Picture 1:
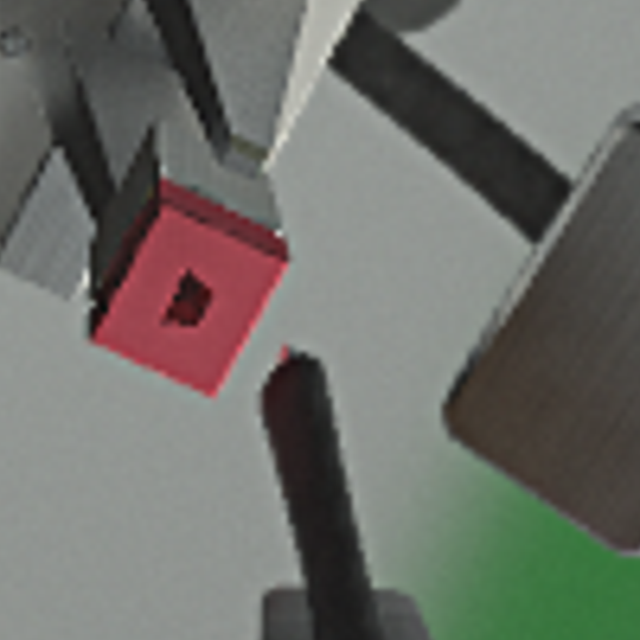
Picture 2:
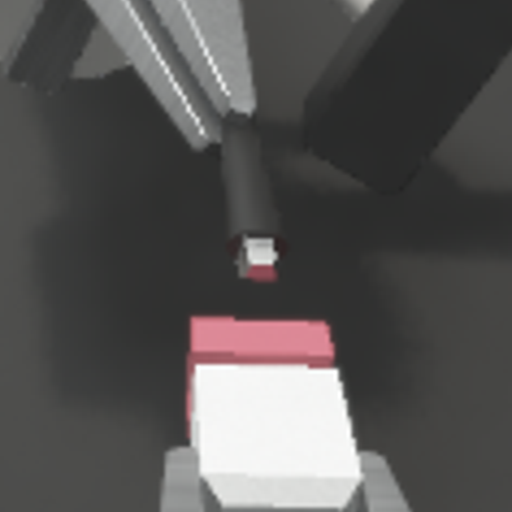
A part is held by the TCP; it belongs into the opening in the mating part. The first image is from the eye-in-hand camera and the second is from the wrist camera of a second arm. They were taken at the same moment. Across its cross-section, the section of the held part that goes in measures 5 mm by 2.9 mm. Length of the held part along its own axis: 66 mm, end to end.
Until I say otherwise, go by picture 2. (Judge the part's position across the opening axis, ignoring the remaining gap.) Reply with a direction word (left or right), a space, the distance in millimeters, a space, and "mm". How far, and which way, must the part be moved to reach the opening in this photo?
left 2.4 mm
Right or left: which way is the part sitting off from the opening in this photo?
right
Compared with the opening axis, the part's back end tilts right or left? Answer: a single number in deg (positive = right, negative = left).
+0.1
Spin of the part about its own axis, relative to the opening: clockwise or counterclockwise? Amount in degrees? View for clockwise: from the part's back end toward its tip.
Unclear from this view: somewhere between 21.0 degrees clockwise and 7.0 degrees counterclockwise. I'd look again from closer, or from another side.
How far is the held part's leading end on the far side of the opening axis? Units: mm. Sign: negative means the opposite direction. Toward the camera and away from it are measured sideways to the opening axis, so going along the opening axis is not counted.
-8.8
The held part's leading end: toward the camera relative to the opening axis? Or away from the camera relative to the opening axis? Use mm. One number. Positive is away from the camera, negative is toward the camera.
-8.8
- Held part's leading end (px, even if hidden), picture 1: [286, 365]
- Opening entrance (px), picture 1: [188, 302]
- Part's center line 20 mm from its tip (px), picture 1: [316, 496]
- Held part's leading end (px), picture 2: [261, 271]
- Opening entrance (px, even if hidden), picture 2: [254, 361]
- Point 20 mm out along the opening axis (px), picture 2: [240, 254]
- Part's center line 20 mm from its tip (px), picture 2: [246, 176]
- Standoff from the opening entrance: 5.3 mm
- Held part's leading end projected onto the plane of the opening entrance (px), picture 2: [266, 301]
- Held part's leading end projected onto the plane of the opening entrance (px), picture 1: [280, 337]
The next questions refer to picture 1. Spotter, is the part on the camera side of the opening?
No
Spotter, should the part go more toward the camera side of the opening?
Yes
